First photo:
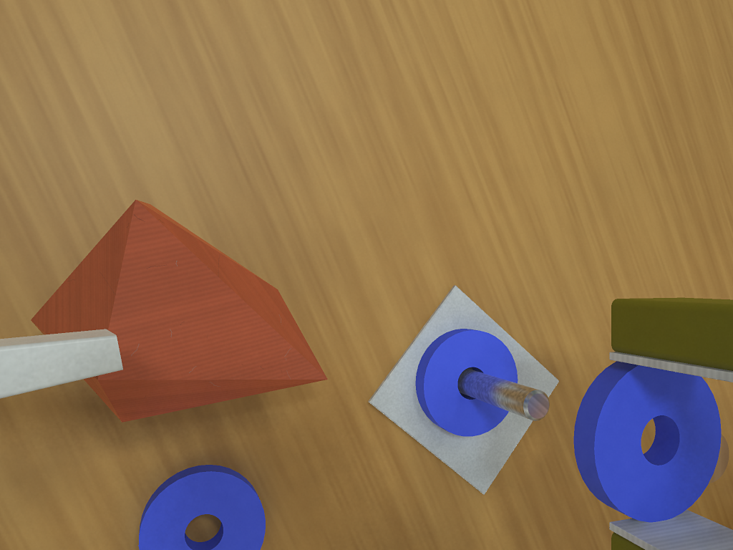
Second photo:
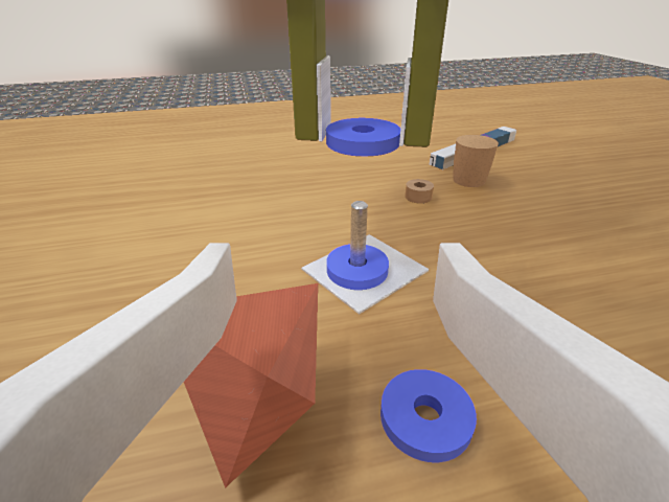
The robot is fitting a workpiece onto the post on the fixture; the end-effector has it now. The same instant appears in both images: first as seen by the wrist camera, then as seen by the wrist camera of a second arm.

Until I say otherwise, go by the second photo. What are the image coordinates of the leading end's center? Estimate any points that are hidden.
[362, 142]
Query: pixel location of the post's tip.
[359, 203]
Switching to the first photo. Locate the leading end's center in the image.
[636, 432]
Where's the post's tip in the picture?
[538, 406]
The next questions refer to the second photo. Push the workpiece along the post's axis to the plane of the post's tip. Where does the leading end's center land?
[360, 199]
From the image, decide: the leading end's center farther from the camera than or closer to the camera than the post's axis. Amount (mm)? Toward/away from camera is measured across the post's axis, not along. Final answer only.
5.0 mm farther
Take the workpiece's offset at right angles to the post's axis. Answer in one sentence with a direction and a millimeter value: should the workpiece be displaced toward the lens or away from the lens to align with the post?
It should be displaced 5.0 mm toward the lens.
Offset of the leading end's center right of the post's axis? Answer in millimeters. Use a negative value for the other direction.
0.7
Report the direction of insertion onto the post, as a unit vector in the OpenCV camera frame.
[0.01, 0.82, 0.57]
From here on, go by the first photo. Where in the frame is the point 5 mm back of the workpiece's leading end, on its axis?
[653, 438]
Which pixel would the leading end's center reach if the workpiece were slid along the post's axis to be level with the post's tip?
[553, 405]
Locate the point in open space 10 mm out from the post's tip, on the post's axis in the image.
[560, 413]
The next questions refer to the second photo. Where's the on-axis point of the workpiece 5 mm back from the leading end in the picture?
[363, 133]
